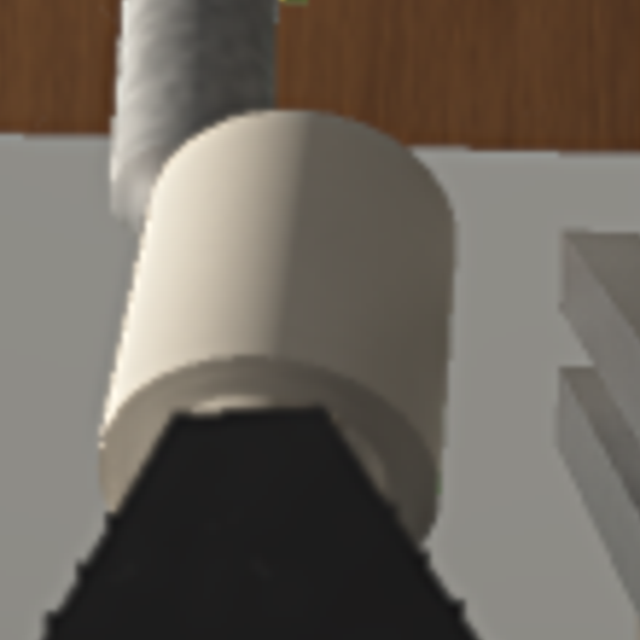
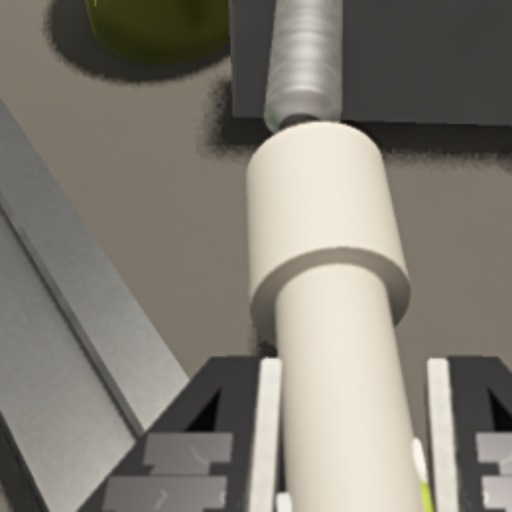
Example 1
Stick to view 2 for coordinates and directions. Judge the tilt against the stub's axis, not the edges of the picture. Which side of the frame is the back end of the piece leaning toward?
Right
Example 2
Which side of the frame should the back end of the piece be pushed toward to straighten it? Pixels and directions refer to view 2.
Left
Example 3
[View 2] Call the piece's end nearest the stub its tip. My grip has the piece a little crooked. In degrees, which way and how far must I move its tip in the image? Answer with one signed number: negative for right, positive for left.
-7.0°
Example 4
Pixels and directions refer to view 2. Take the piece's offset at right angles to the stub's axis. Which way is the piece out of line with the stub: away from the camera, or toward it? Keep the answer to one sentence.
It is out of line away from the camera.
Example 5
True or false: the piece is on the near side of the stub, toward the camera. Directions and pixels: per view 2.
False
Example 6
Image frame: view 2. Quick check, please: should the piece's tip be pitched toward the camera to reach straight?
Yes
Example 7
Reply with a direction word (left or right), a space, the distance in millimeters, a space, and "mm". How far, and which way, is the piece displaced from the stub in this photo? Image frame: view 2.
right 1.8 mm
